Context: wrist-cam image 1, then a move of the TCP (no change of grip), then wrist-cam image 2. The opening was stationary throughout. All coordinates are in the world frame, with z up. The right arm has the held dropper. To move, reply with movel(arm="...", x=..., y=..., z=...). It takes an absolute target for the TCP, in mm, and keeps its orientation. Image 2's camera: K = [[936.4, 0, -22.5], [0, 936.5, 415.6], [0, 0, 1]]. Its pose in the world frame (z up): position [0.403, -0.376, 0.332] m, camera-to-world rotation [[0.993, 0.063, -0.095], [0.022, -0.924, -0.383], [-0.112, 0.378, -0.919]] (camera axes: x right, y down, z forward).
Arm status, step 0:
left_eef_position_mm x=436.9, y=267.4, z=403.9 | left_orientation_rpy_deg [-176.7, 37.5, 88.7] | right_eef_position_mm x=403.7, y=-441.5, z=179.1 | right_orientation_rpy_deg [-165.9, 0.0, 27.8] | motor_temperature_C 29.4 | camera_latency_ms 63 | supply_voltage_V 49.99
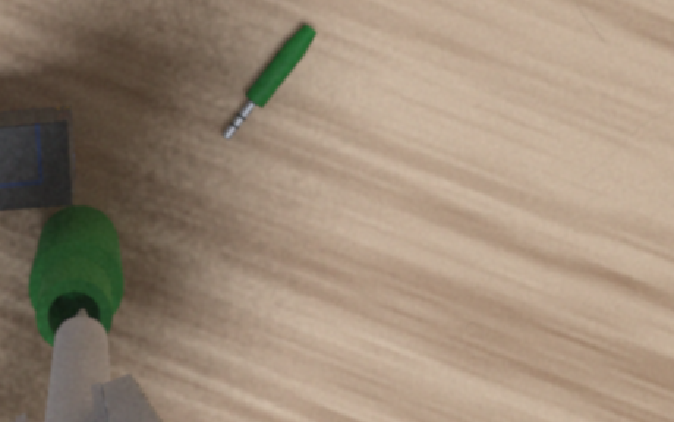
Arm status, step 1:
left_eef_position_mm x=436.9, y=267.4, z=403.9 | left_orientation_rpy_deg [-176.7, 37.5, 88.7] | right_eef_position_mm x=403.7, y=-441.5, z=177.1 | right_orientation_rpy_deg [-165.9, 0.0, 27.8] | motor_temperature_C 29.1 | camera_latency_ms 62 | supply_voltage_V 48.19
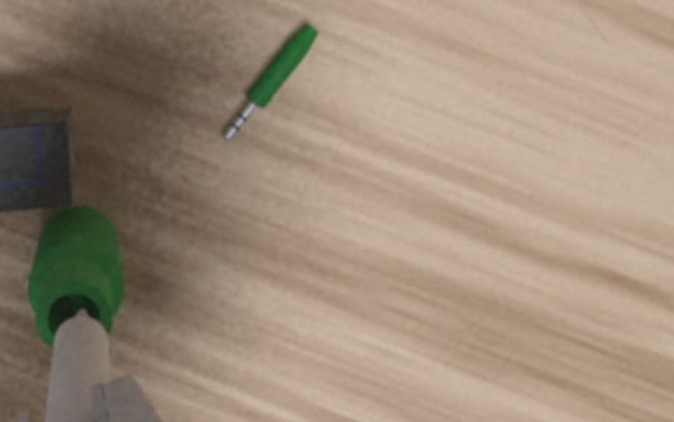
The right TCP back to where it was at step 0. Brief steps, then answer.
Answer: Now at x=403.7, y=-441.5, z=177.1
Move by x=0.0, y=0.0, z=2.0
x: 403.7 + 0.0 = 403.7
y: -441.5 + 0.0 = -441.5
z: 177.1 + 2.0 = 179.1
=> movel(arm="right", x=403.7, y=-441.5, z=179.1)

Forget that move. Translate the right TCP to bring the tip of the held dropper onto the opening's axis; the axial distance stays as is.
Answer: movel(arm="right", x=401.6, y=-444.9, z=177.1)
